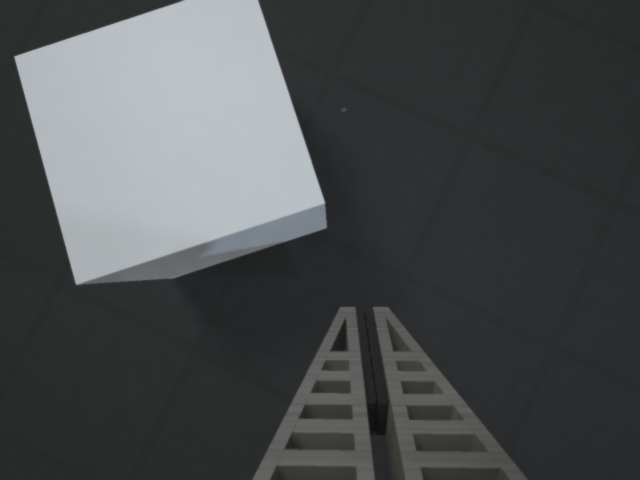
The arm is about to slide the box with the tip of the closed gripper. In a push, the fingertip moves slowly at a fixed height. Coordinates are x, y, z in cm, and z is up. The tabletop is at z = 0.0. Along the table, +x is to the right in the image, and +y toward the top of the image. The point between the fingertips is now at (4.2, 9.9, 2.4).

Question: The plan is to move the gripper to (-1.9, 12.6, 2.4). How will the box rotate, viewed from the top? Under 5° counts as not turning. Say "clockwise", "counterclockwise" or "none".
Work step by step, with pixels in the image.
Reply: The push goes from (363, 321) to (165, 232).
In the image, it goes mostly left.
The center of mass is at (203, 160).
The push's line passes below the center of mass.
Pushing left, below the center of mass, turns it clockwise.
Answer: clockwise

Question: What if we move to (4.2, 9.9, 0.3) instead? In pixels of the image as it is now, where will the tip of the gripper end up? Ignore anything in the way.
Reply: (358, 313)

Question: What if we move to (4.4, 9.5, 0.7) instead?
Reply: (364, 325)

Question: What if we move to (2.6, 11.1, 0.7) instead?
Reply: (314, 278)
